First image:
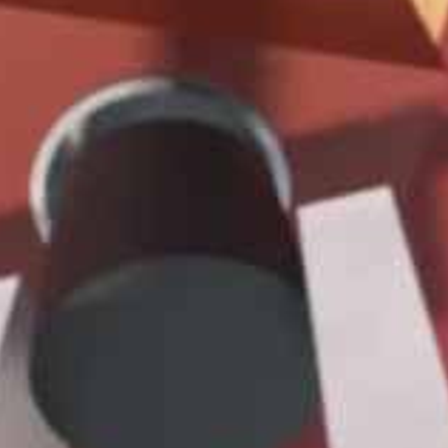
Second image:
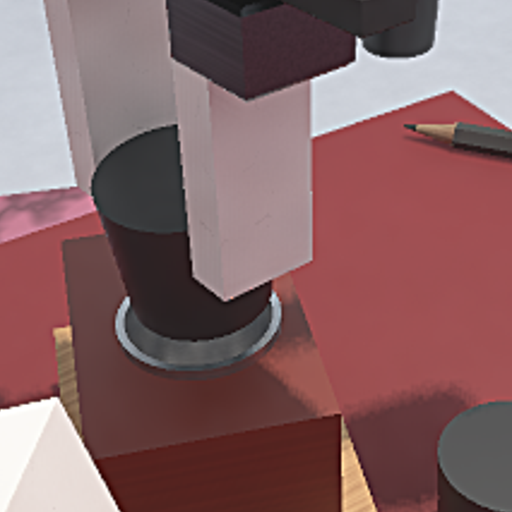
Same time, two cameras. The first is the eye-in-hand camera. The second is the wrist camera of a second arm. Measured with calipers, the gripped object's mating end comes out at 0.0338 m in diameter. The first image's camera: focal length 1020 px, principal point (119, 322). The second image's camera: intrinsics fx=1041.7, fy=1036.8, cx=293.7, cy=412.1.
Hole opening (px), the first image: (159, 199)
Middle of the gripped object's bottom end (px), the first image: (165, 218)
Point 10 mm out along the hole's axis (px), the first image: (158, 236)
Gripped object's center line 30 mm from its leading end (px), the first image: (179, 366)
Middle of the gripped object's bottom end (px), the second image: (202, 290)
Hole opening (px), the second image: (198, 315)
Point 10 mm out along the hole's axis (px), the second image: (193, 280)
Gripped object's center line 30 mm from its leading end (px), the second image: (180, 182)
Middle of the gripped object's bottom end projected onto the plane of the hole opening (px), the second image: (205, 315)
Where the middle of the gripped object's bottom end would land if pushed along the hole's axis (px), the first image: (166, 191)
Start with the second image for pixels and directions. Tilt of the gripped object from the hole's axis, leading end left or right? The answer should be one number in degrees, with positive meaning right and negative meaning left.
3
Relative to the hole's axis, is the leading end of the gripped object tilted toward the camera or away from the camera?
Away
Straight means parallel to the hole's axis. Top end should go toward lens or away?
away
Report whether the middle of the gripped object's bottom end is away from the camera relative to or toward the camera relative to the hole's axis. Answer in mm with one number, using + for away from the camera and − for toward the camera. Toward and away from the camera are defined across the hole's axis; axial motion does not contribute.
-0.6
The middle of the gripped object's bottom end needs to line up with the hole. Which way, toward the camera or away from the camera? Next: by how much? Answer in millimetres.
Away, 0.6 mm
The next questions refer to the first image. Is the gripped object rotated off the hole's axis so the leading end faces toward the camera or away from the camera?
Toward
